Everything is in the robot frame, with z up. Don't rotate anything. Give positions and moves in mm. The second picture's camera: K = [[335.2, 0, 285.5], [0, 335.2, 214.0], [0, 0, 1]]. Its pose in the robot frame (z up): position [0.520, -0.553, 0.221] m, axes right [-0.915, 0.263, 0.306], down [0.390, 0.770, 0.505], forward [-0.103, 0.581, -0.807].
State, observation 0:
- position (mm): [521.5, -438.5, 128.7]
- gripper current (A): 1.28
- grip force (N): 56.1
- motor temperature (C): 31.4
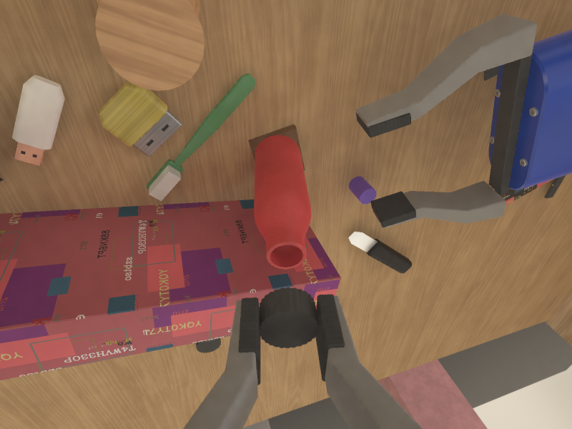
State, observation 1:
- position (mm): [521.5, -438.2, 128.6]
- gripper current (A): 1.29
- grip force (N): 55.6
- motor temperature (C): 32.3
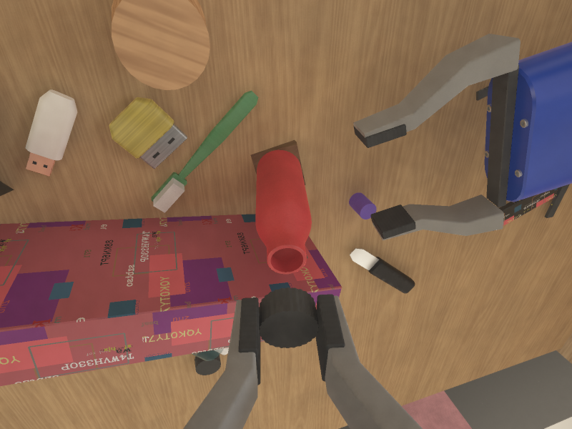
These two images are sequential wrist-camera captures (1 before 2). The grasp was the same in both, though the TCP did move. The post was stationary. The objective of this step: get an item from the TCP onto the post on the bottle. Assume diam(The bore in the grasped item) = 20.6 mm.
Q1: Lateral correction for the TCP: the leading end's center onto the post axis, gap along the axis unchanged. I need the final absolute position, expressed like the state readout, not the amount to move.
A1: [520.1, -437.1, 129.0]
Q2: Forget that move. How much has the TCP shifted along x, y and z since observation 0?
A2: [0.0, 0.3, -0.1]
